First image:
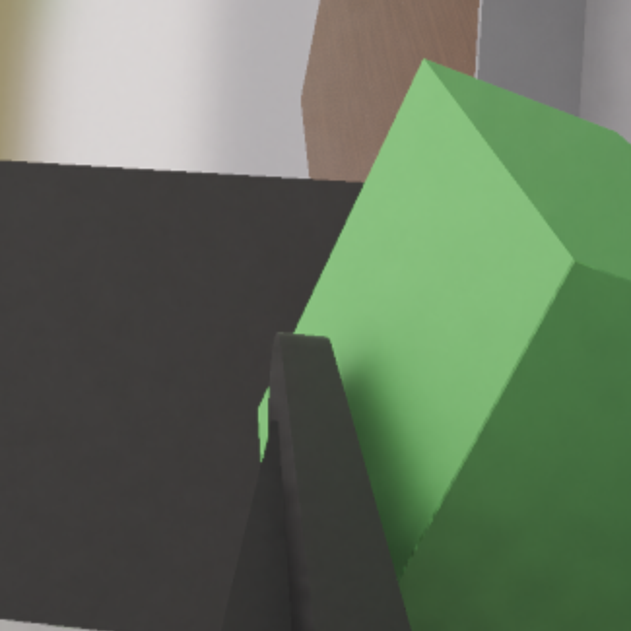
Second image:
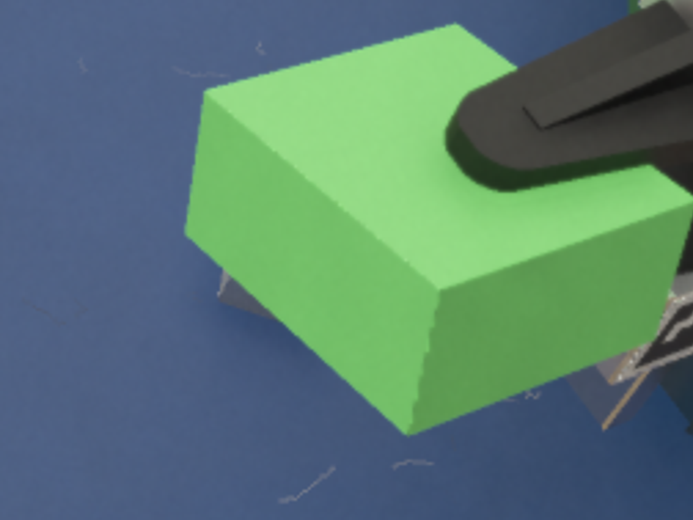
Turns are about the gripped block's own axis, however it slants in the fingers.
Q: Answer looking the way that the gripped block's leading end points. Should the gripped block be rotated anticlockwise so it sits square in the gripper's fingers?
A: yes

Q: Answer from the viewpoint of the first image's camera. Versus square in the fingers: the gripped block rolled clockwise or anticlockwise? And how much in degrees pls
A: 18° clockwise

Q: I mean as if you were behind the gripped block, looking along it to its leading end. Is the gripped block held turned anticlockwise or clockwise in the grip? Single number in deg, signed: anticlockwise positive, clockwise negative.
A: -18
